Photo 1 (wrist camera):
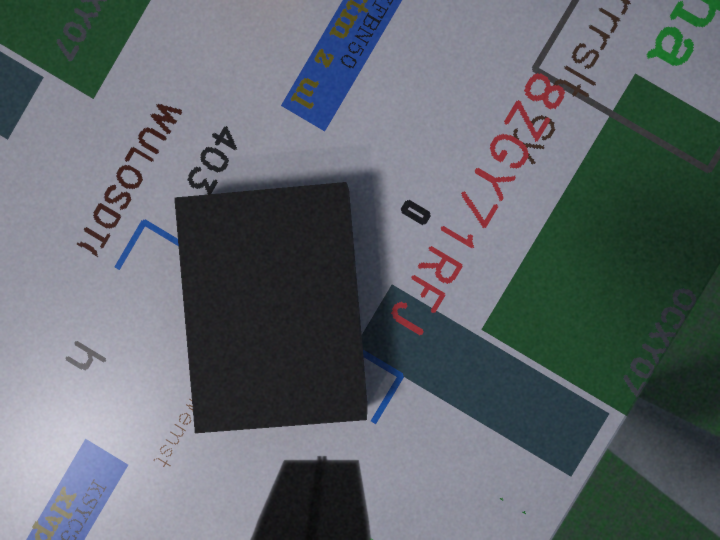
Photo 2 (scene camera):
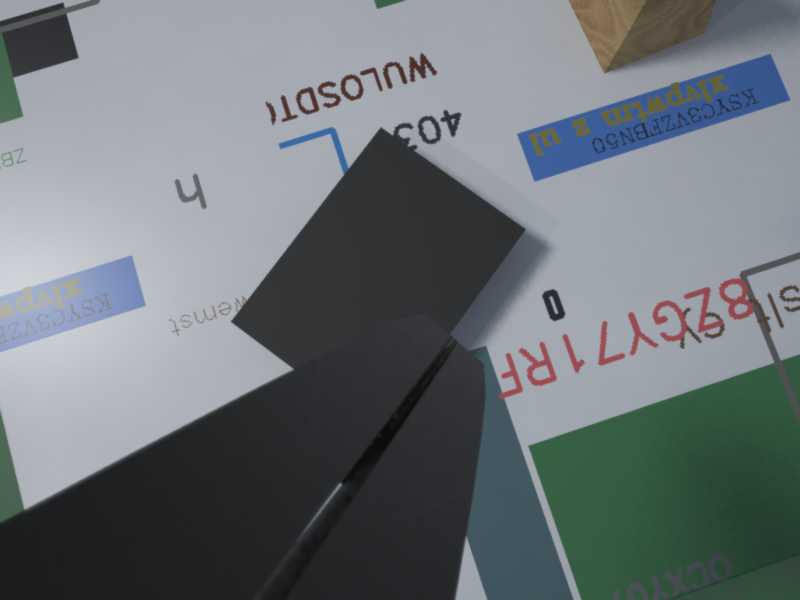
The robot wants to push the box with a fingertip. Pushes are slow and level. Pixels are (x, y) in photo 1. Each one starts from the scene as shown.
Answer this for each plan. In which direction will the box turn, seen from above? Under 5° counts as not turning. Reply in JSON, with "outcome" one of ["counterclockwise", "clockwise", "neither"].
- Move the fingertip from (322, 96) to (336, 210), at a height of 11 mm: {"outcome": "clockwise"}
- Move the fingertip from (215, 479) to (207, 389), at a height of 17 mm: {"outcome": "clockwise"}
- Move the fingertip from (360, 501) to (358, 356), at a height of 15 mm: {"outcome": "counterclockwise"}
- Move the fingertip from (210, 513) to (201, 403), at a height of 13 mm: {"outcome": "clockwise"}
